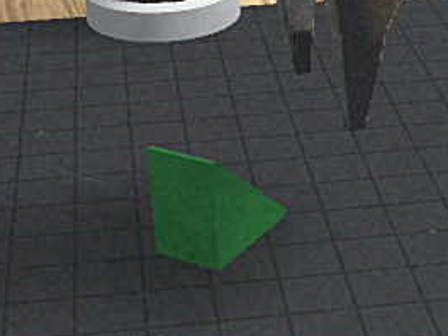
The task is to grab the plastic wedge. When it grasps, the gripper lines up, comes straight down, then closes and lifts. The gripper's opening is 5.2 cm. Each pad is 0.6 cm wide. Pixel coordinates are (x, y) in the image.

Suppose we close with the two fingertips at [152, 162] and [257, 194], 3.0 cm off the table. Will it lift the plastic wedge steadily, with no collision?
Yes.
